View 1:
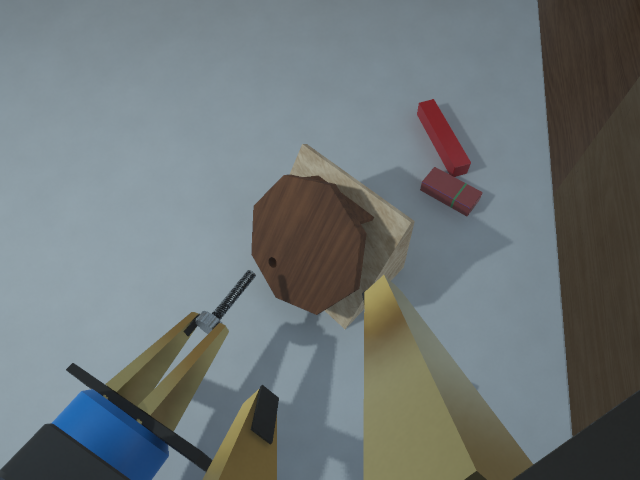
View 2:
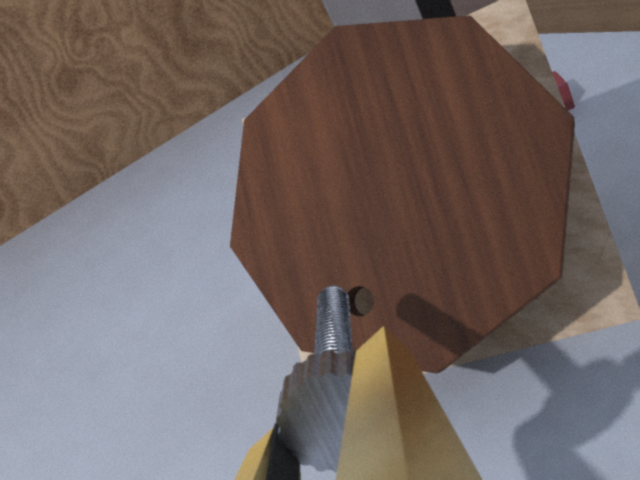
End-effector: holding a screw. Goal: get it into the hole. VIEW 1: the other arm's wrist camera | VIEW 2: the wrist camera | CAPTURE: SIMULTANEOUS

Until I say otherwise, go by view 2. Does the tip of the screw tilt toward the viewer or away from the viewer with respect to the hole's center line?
away
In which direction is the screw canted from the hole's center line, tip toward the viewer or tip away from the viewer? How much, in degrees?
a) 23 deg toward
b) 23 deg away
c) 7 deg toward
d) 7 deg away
b
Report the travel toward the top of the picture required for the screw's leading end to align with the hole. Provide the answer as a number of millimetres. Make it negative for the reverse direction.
0
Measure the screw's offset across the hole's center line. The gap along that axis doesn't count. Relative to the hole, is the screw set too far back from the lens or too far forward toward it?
Too far forward toward the lens, 3 mm.
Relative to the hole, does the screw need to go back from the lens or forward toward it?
Back from the lens, 3 mm.
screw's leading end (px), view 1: (251, 273)
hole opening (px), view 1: (272, 262)
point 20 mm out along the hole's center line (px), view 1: (254, 268)
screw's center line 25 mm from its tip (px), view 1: (231, 298)
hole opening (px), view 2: (359, 301)
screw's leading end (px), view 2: (333, 299)
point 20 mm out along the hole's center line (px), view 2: (331, 301)
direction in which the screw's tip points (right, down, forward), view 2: [0.00, -0.30, 0.95]
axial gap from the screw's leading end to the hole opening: 26 mm
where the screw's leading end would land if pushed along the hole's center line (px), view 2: (368, 299)
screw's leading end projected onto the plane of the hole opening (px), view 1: (274, 265)
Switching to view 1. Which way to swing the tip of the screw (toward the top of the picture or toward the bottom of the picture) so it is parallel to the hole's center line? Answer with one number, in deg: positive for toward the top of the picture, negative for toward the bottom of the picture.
-29
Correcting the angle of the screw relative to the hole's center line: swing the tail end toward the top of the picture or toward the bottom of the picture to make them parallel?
up
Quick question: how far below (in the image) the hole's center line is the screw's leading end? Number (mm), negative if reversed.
2
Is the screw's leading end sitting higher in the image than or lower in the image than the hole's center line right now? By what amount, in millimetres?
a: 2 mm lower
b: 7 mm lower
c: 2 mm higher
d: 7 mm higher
a
